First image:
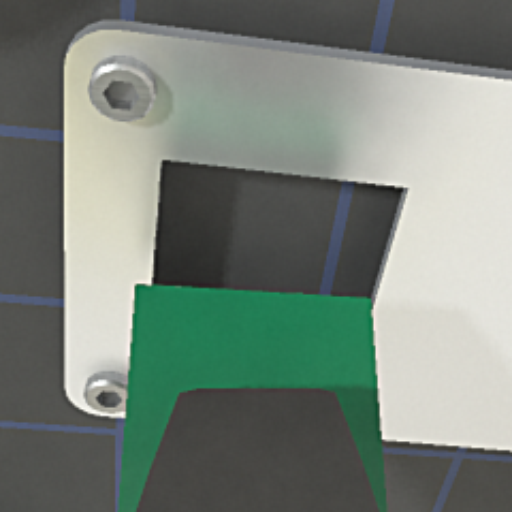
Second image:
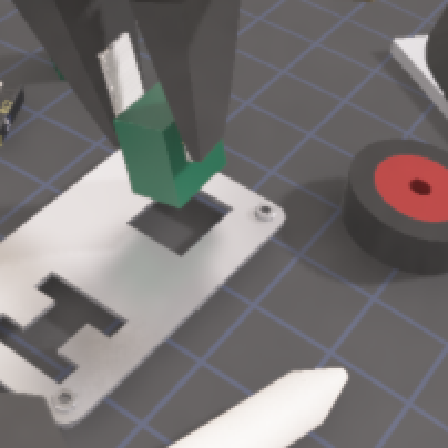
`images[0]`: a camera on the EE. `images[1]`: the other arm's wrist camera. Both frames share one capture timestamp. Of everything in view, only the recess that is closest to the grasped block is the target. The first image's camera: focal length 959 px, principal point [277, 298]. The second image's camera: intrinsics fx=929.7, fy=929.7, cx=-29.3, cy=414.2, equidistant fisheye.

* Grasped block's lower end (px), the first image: [245, 332]
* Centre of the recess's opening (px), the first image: [273, 246]
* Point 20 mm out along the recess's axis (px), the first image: [274, 387]
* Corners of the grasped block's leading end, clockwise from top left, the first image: [135, 282], [371, 297], [338, 374], [133, 364]
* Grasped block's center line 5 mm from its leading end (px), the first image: [245, 377]
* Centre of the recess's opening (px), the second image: [180, 215]
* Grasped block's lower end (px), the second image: [180, 178]
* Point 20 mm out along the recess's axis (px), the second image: [185, 161]
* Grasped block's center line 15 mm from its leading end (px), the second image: [169, 132]
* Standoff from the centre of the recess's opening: 11 mm
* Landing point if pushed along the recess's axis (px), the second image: [177, 206]
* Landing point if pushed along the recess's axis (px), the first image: [246, 263]
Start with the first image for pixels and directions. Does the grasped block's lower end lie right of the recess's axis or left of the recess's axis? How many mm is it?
Left, 3 mm
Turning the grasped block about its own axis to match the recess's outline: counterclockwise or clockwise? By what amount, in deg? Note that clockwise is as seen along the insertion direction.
Clockwise, 1°
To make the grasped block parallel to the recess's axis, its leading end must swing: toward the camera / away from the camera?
Away
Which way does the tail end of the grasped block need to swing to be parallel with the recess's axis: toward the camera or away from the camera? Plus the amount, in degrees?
Toward, 16°
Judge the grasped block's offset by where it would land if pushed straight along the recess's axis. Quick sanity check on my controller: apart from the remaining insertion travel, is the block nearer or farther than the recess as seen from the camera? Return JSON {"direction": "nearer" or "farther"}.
{"direction": "farther"}
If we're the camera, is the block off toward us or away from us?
away from us
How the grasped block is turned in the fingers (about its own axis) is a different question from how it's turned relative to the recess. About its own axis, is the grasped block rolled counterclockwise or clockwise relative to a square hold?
Clockwise
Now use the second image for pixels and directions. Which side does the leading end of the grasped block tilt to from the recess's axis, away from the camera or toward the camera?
Toward
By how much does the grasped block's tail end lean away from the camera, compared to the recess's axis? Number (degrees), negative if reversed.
7
